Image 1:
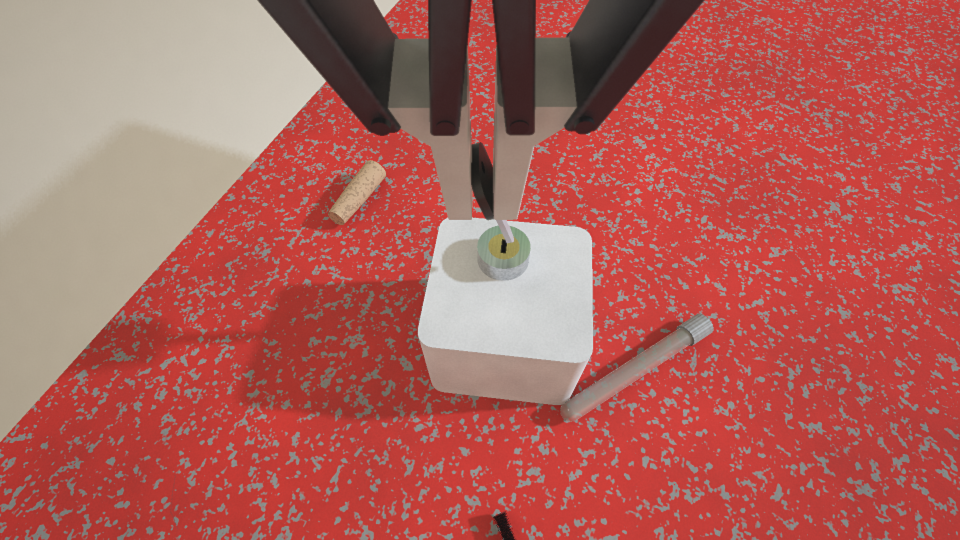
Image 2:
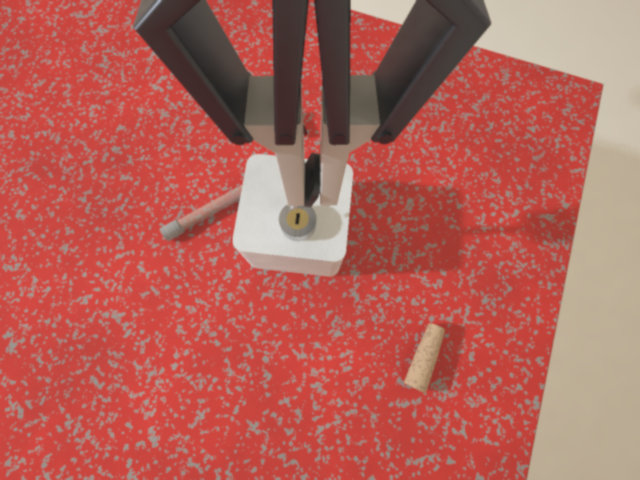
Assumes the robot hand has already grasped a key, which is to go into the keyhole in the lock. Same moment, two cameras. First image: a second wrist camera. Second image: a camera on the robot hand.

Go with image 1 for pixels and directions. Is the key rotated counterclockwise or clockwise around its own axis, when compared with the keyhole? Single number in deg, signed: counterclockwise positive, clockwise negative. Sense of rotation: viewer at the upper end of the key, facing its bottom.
7
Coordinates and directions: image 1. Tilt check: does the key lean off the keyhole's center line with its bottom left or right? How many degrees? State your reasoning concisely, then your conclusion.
Bottom at (511, 239)
30 mm back along its center line: (488, 190)
If it were straight, that would be at (515, 186)
The difference has a component of 26.6 px left
At about 3.0 px/mm, that's 26.6 / 3.0 = 8.9 mm
Its upper end leans asin(8.9 / 30) = 17° that way, so its bottom points right
Final answer: 17° right
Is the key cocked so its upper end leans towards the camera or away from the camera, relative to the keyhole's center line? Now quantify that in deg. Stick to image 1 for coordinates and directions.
3° towards
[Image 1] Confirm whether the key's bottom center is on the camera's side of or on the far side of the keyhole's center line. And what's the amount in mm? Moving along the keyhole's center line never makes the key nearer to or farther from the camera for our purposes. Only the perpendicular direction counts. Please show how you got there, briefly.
Image 1: bottom at (511, 239), keyhole at (503, 246)
Image 2: bottom at (292, 208), keyhole at (297, 218)
Let g be the gap along the axis, d the offset away from image 1's camera, and s the offset to the right in image 1
s ≈ 2.7 mm
In image 1 it looks 2.6 mm out along the axis: 0.58 g + 0.81 d - 0.01 s = 2.6
In image 2 it looks 6.2 mm out along the axis: 0.33 g - 0.92 d + 0.21 s = 6.2
Solving: g = 8.7 mm, d = -3.0 mm
Final answer: 3.0 mm to the camera's side
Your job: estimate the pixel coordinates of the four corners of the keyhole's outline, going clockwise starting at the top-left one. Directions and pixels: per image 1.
(501, 239), (507, 239), (505, 253), (500, 253)
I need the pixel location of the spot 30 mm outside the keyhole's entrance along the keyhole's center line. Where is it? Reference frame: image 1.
(506, 196)
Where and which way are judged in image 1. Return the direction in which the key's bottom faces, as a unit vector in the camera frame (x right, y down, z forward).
[0.31, 0.50, 0.81]
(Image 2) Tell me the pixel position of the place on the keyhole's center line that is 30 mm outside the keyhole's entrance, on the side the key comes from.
(294, 198)
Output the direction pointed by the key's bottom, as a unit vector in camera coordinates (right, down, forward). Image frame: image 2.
[-0.29, 0.27, 0.92]
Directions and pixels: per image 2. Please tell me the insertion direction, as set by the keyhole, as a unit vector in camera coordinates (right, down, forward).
[0.01, 0.26, 0.96]
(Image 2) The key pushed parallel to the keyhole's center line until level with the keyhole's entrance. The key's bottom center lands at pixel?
(293, 213)
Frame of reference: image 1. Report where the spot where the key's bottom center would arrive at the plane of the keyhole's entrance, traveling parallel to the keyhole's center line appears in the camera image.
(510, 252)
